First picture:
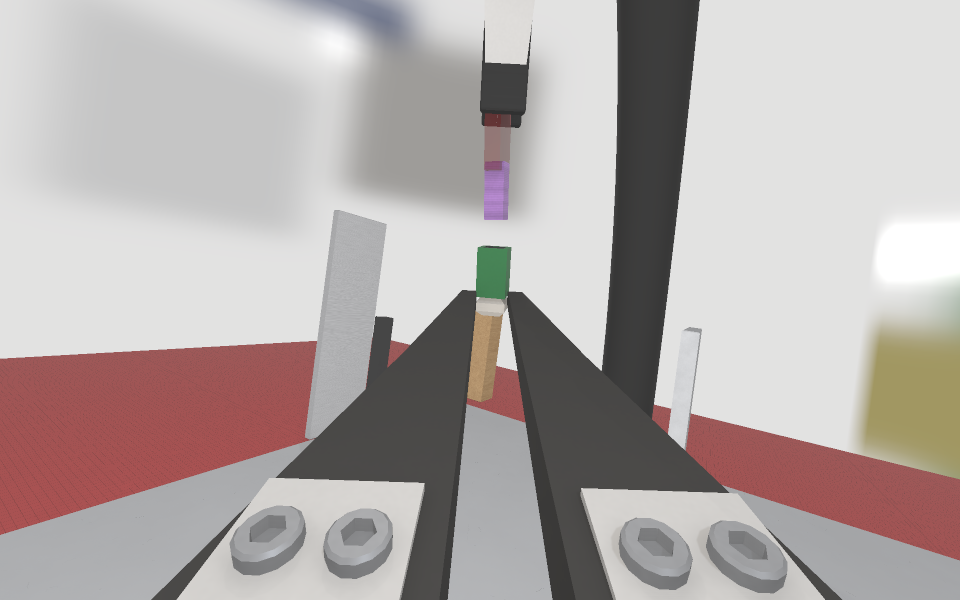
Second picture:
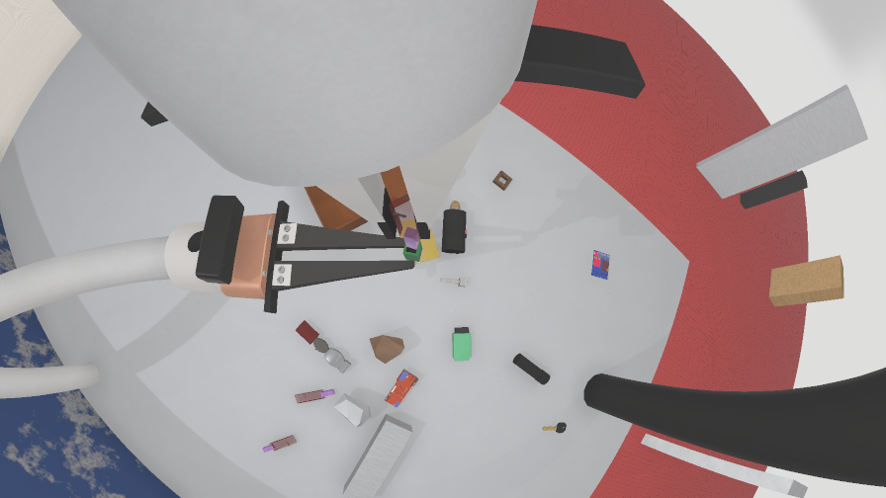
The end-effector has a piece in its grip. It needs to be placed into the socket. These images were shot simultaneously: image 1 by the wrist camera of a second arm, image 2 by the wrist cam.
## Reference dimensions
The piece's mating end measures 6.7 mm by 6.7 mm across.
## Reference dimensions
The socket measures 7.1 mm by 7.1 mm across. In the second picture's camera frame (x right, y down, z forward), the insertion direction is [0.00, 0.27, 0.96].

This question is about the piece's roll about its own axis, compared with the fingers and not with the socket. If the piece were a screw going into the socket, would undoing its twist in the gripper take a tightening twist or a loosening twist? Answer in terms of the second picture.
It would take a loosening twist of 17 degrees.

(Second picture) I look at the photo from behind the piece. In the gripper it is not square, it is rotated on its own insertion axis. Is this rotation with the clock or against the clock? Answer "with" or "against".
with

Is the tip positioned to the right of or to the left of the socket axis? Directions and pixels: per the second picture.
Right

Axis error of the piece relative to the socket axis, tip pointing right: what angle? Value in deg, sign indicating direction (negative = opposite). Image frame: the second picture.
-1

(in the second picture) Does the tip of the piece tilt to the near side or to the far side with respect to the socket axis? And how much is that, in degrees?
1 deg to the near side

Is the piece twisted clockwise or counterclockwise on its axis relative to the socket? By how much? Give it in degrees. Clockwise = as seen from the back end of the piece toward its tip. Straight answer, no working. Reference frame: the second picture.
7 deg clockwise
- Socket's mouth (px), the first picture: [494, 247]
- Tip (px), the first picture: [496, 220]
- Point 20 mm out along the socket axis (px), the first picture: [497, 188]
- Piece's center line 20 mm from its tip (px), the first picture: [497, 160]
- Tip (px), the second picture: [413, 243]
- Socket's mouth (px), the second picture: [411, 247]
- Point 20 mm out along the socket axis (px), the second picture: [408, 238]
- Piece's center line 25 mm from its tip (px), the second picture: [409, 230]
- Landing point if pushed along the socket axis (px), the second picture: [414, 247]
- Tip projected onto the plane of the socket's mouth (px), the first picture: [494, 246]
